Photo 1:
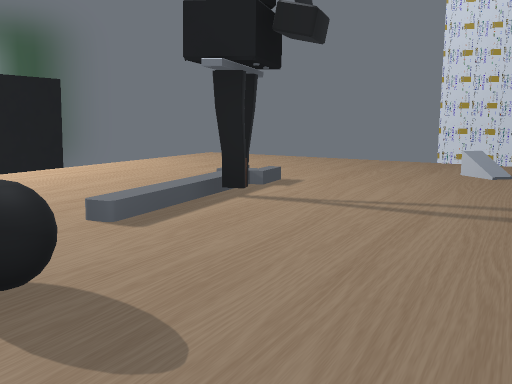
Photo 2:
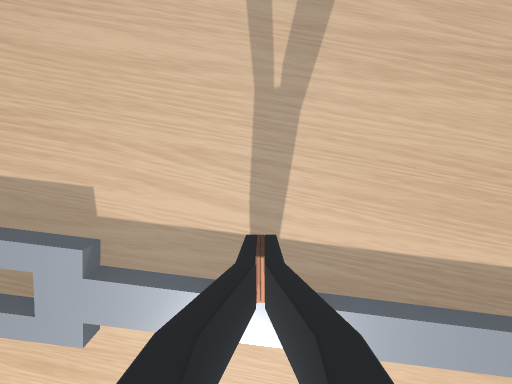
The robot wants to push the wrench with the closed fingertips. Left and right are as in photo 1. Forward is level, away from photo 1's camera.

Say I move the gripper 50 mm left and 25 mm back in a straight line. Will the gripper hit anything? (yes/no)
yes
